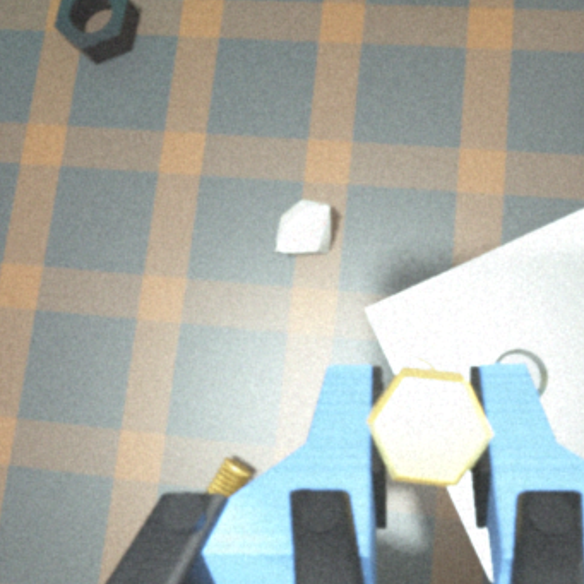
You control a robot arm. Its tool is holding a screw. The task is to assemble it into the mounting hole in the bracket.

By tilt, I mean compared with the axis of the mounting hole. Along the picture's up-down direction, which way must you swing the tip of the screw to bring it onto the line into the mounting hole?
Downward

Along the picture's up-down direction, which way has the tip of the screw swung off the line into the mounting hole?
Upward

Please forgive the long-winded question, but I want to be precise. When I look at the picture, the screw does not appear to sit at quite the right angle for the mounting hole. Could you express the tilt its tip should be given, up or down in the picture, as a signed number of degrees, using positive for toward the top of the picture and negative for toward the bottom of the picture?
-7°

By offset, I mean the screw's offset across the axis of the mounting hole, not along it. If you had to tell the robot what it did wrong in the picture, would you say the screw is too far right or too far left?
I'd say it's too far left.
